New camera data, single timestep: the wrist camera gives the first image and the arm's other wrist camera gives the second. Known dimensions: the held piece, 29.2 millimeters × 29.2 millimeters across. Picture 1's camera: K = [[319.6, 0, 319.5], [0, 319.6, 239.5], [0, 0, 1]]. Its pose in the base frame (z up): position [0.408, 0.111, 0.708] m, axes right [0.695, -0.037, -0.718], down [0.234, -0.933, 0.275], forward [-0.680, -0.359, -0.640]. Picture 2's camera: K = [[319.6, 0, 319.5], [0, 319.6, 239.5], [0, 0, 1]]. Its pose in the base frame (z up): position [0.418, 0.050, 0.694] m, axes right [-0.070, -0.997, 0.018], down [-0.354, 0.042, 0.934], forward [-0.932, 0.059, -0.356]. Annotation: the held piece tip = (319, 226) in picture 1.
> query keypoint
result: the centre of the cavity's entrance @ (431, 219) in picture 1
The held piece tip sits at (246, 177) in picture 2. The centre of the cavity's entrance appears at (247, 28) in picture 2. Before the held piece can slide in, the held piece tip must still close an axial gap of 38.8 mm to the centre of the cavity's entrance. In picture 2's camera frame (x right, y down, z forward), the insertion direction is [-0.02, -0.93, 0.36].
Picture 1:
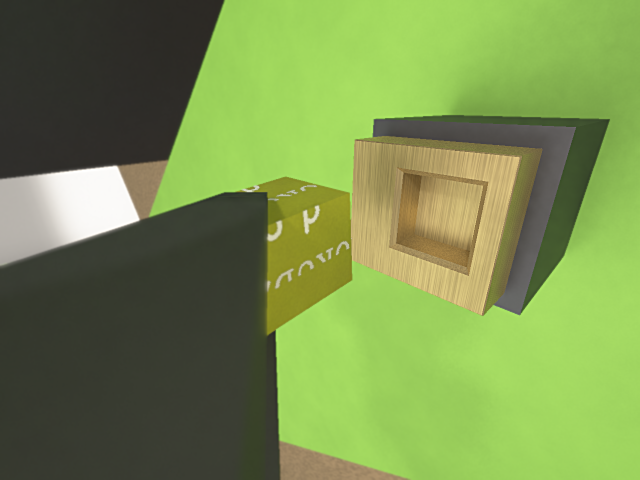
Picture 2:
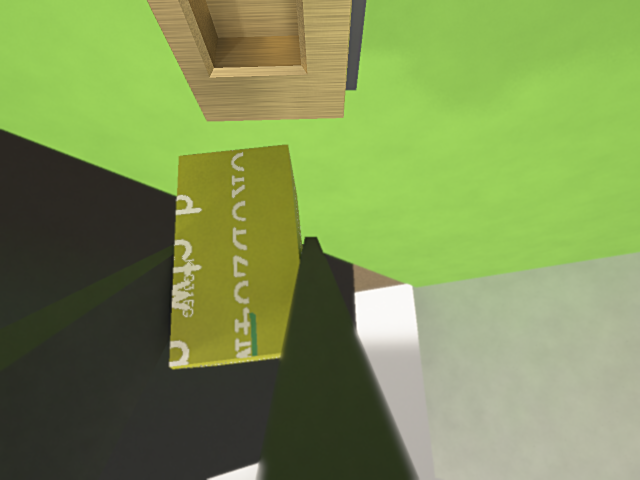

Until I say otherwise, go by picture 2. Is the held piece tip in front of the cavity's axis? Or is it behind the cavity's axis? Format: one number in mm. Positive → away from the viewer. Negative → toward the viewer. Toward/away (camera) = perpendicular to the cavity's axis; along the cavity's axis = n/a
+19.4

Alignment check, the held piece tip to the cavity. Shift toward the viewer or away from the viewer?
Toward

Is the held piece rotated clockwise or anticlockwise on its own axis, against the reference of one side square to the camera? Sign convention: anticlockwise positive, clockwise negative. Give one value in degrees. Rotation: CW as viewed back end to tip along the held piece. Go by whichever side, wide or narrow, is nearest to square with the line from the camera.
+12
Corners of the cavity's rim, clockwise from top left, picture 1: (400, 173), (480, 186), (464, 269), (393, 244)
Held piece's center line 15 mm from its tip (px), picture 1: (283, 242)
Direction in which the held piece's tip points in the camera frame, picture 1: [0.73, -0.36, 0.59]
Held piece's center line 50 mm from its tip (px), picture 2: (253, 346)
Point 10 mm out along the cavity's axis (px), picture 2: (244, 52)
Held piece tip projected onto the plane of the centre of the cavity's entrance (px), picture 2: (253, 82)
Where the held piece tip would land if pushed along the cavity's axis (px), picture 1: (387, 202)

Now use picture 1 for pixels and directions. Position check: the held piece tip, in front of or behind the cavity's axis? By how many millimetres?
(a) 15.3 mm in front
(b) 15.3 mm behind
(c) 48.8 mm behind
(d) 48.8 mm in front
b

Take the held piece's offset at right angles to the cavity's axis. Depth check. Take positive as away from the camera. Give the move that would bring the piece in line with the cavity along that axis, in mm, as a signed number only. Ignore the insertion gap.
-15.3

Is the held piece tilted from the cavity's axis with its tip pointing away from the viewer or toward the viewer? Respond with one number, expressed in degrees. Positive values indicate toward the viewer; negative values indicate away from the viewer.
+4

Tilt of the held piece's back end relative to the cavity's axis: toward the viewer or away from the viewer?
Away
